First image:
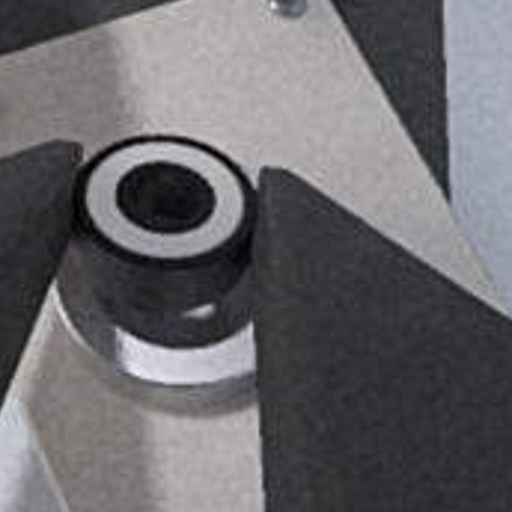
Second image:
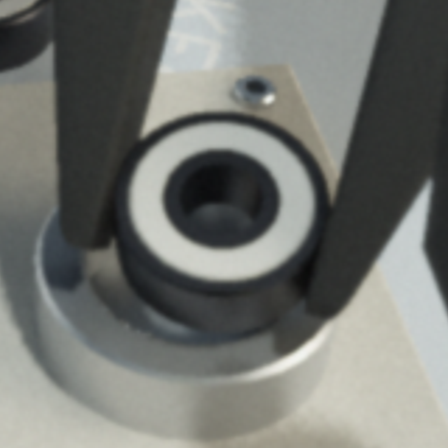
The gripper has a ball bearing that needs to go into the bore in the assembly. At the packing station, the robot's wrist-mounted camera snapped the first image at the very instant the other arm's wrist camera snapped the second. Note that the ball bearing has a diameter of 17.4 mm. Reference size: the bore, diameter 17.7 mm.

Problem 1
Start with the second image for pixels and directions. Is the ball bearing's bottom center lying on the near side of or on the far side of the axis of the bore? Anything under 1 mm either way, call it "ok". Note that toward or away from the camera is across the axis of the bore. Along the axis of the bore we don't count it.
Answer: ok
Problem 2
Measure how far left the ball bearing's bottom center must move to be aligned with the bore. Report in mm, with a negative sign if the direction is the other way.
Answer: 2.1
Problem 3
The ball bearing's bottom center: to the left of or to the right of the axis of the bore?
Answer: right
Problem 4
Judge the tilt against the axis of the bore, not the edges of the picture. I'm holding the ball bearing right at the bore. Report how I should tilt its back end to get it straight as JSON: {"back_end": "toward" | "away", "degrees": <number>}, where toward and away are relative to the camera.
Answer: {"back_end": "away", "degrees": 16}
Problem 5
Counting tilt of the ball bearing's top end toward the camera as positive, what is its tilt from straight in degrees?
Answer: 16°
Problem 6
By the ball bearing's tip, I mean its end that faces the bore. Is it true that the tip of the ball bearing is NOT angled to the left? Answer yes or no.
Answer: yes
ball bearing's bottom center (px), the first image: [160, 242]
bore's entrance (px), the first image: [181, 262]
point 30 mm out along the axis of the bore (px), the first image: [199, 109]
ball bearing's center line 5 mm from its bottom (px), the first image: [164, 207]
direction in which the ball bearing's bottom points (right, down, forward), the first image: [-0.15, 0.74, 0.65]
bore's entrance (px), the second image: [189, 261]
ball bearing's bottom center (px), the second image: [218, 238]
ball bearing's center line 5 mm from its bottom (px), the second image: [220, 208]
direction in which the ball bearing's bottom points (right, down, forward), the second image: [0.08, 0.57, 0.82]
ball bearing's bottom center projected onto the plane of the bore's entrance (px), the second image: [213, 269]
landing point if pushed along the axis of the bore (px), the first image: [159, 258]
